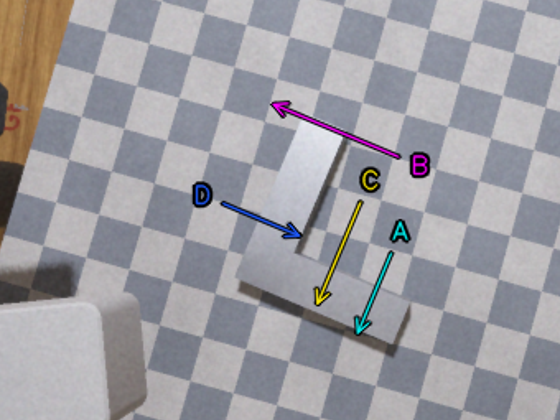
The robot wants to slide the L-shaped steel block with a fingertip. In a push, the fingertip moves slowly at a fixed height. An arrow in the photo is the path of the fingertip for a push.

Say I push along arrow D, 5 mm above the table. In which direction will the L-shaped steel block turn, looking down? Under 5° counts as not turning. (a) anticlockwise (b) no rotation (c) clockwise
b

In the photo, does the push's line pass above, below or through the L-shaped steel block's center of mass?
Through it

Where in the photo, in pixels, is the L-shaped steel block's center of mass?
(313, 242)

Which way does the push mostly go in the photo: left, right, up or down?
right
